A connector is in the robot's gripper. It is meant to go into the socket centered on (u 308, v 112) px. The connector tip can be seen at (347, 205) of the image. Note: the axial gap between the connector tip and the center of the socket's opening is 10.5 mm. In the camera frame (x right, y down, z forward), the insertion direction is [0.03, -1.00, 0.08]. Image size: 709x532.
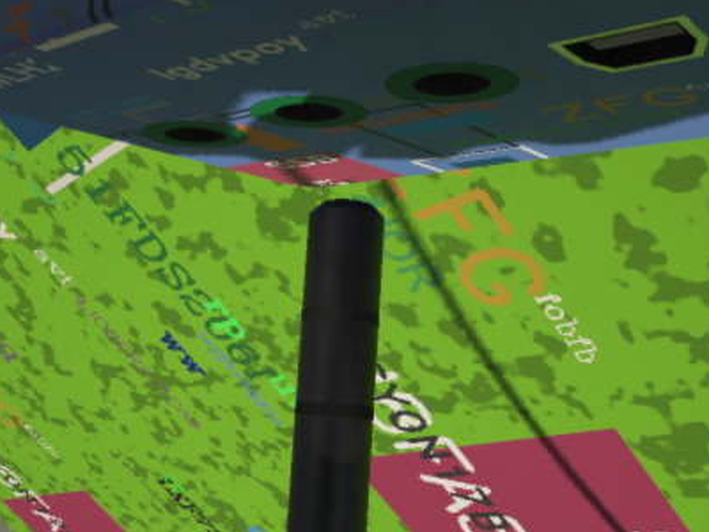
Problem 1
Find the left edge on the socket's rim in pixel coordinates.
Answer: (274, 111)
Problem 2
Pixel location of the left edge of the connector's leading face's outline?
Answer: (321, 204)
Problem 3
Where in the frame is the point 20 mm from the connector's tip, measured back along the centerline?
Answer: (331, 448)
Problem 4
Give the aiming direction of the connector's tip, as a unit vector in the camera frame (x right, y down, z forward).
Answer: [0.07, -0.99, 0.16]
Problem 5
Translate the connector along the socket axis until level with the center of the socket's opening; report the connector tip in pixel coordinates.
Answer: (350, 82)
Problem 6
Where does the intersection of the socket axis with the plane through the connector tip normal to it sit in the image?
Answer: (306, 222)
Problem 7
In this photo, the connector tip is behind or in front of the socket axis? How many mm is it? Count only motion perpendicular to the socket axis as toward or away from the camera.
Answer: in front, 9.6 mm
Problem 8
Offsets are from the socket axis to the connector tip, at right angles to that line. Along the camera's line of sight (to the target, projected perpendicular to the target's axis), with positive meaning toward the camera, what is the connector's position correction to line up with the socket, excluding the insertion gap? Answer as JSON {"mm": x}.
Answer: {"mm": -9.6}
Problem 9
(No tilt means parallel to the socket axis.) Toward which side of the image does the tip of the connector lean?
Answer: Right
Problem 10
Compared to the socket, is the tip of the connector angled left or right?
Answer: Right.
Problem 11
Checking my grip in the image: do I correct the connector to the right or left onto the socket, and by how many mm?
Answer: Left, 3.6 mm
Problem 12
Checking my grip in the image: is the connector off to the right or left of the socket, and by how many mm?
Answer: Right, 3.6 mm
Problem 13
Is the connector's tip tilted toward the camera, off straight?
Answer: No.
